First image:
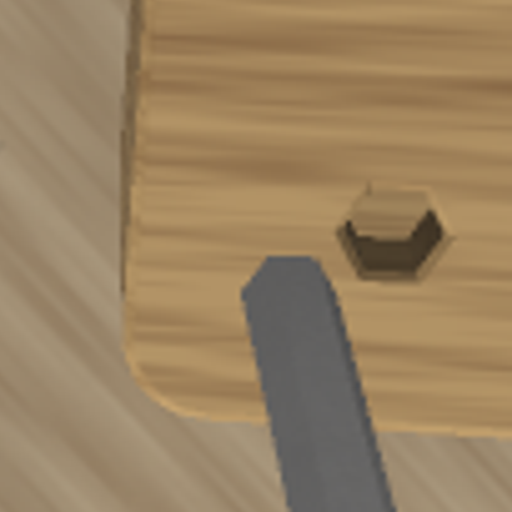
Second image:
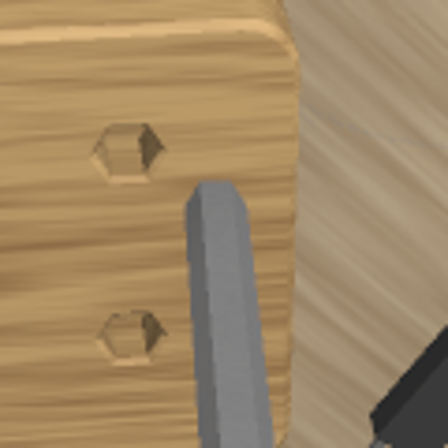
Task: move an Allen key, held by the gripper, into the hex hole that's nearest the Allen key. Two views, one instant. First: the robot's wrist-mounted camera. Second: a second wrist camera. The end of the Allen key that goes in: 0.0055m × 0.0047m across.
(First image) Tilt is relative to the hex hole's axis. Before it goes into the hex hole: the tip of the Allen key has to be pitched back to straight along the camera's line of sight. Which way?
Away from the lens
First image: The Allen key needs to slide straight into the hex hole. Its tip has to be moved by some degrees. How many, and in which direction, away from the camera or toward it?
10 degrees, away from the camera.
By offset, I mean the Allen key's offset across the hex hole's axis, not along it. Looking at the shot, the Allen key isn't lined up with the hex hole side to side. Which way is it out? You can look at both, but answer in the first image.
Left
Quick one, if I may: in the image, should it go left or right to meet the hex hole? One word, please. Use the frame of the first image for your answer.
right
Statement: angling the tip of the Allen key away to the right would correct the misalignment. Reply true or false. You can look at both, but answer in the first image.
true
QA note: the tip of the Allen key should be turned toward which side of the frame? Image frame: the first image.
Right
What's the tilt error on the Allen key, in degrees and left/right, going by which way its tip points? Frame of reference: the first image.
2° left
